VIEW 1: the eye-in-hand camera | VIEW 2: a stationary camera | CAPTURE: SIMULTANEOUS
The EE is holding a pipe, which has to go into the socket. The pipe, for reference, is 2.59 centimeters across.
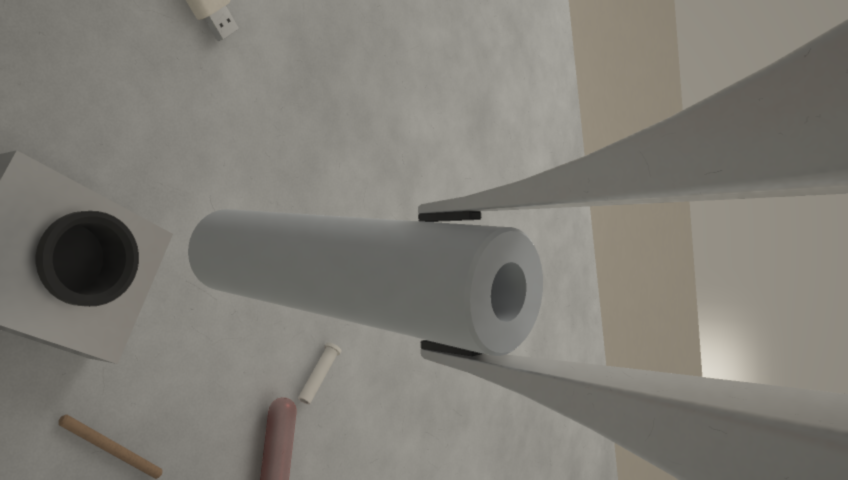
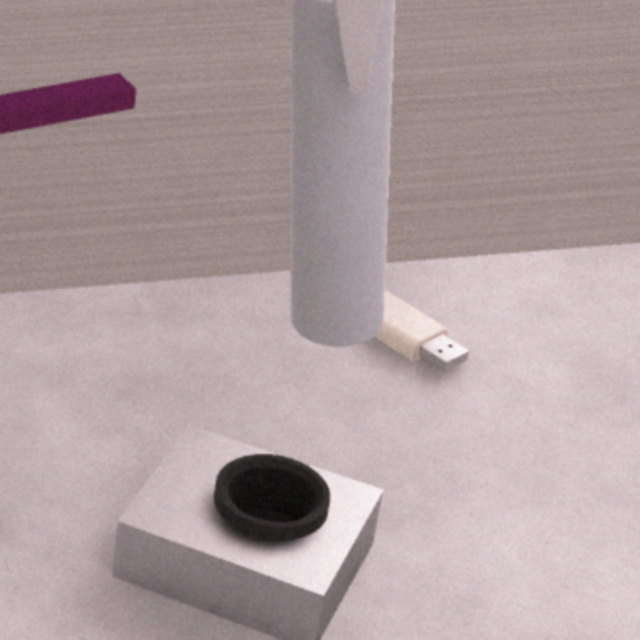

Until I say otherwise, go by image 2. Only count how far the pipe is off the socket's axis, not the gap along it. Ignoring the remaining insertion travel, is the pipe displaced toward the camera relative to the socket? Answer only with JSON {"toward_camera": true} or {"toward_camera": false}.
{"toward_camera": false}
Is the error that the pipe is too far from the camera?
Yes
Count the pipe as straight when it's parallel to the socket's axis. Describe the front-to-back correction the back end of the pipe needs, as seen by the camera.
Leaning away from the camera
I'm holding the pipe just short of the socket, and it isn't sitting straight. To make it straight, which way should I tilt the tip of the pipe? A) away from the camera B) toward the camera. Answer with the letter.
B
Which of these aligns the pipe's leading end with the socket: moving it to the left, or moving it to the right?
left
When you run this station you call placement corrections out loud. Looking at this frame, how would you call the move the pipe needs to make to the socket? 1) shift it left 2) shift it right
1
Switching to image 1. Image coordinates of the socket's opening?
(93, 258)
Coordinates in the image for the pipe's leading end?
(227, 250)
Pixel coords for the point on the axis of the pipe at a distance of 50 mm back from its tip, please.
(325, 264)
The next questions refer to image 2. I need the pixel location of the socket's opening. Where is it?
(273, 489)
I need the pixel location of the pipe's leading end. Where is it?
(337, 317)
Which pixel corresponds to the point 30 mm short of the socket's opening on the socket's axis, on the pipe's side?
(285, 408)
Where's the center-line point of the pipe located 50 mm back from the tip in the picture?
(339, 172)
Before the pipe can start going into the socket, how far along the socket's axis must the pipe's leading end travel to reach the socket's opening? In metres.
0.0610 m
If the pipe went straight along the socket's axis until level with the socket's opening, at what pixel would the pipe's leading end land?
(309, 485)
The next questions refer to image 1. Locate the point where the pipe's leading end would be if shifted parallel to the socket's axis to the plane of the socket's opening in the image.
(123, 250)
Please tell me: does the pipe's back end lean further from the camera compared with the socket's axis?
no
